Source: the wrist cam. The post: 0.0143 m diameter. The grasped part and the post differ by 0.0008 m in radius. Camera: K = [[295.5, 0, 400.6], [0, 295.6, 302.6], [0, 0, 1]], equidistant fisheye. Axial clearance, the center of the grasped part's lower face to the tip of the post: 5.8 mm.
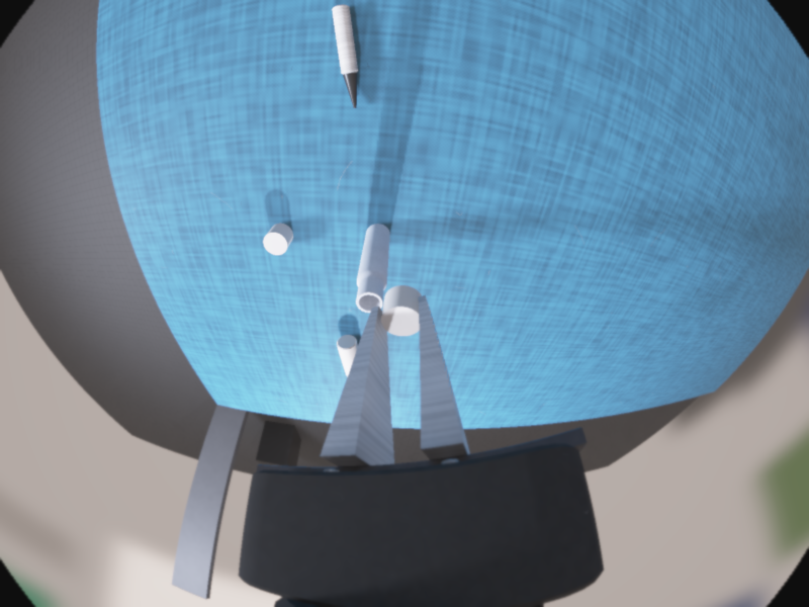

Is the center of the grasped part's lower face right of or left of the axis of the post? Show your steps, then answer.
Leading end at [403, 300], post at [369, 303]
Gap along the axis ≈ 5.8 mm
Pushed straight on, it lands at [403, 292]
Its miss has a component of 33.7 px right
Scale that way ≈ 1.93 px/mm
Offset = 33.7 / 1.93 = 17.5 mm
Final answer: right
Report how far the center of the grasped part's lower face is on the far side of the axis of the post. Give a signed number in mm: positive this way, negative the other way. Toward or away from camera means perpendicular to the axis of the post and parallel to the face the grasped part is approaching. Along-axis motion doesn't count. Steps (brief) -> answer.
Leading end at [403, 300], post at [369, 303]
Gap along the axis ≈ 5.8 mm
Pushed straight on, it lands at [403, 292]
Its miss has a component of 12.4 px closer to the camera
Scale that way ≈ 1.48 px/mm
Offset = 12.4 / 1.48 = 8.4 mm
Final answer: -8.4
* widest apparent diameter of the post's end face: 27 px
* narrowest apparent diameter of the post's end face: 20 px
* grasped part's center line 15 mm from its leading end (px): [401, 321]
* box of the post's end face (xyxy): [356, 292, 382, 312]
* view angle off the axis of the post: 41 degrees
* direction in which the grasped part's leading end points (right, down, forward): [0.08, -0.67, 0.74]
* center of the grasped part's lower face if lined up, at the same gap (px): [368, 310]
